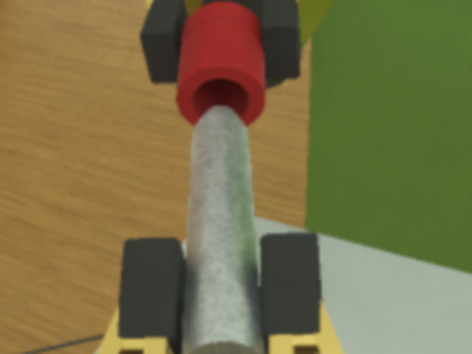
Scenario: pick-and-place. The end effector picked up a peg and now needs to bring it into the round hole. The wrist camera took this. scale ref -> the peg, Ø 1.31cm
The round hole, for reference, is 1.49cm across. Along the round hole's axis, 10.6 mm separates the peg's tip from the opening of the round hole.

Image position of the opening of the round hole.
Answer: (220, 101)
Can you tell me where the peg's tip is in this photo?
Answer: (220, 120)
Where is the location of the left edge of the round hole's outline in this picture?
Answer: (192, 100)
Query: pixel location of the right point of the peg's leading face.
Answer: (237, 121)
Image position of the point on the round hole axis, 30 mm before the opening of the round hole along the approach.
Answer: (218, 186)
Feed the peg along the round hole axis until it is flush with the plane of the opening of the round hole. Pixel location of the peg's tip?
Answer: (220, 93)
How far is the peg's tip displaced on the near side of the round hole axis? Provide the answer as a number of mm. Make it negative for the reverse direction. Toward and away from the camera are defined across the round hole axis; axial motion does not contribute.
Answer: 3
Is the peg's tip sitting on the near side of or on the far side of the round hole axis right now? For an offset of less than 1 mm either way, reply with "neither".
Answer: Near side
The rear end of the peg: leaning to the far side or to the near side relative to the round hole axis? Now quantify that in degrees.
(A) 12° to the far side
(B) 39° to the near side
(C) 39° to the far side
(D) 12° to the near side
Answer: D
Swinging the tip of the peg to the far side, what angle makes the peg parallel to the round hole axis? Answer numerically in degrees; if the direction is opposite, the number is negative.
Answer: -12
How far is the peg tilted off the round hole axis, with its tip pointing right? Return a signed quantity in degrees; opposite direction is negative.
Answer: -1
